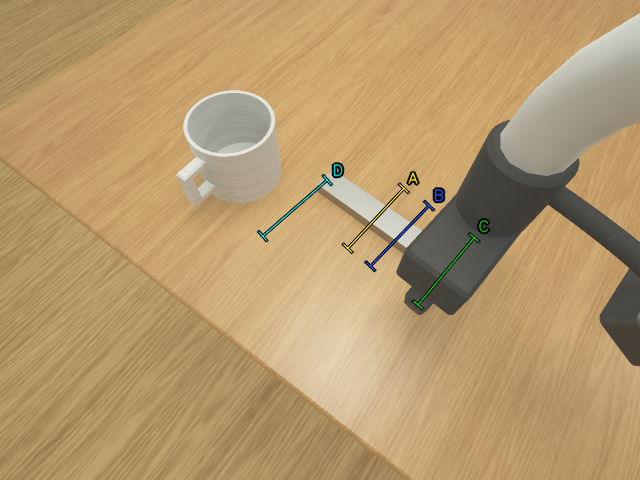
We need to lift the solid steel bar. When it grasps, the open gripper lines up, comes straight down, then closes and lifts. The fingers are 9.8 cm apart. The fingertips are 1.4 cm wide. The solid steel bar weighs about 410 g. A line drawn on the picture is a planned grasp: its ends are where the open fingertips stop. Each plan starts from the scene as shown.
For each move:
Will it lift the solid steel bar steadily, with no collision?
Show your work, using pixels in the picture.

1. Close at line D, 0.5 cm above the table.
Open fingertips: (262, 236) and (327, 180)
Way in: a finger hits the solid steel bar at (332, 178).
Answer: No.

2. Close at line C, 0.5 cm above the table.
Open fingertips: (417, 304) and (474, 237)
Way in: clear.
Between the pads: nothing. They close 0.6 cm to the side of it.
Answer: No.
